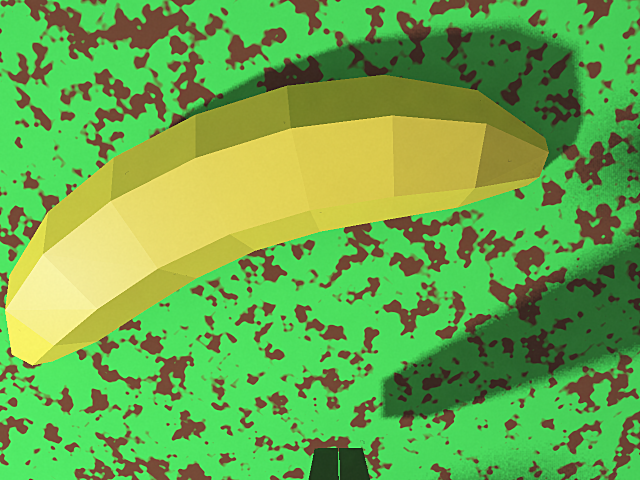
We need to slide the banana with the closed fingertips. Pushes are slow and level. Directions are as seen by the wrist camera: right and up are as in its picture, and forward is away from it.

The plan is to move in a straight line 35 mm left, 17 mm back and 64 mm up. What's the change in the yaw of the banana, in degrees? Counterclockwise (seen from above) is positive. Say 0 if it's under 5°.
-25
